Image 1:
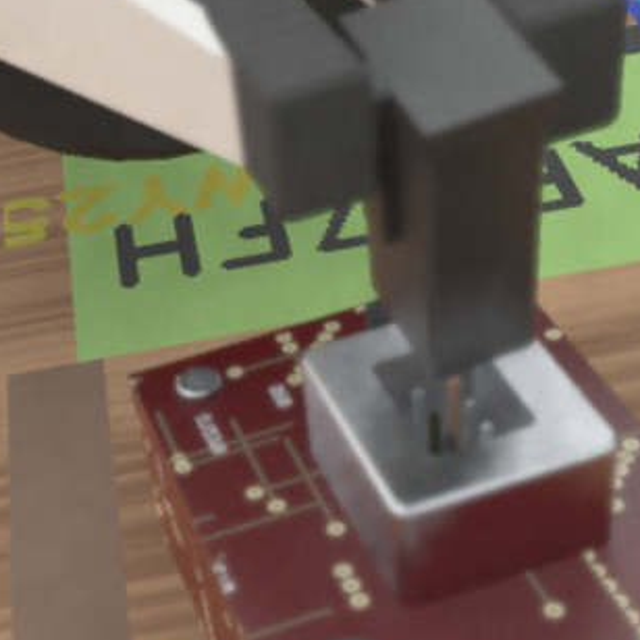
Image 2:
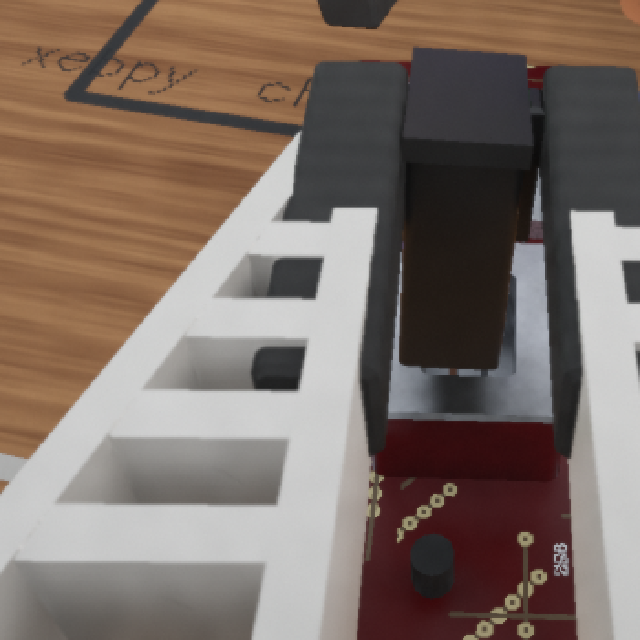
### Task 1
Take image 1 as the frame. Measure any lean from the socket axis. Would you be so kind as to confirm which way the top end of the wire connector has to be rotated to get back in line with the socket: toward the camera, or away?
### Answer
Away

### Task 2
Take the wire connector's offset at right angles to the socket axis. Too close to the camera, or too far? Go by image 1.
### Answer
Too far.

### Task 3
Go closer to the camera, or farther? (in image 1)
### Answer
Closer.

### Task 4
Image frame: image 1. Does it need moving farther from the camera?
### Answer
No.
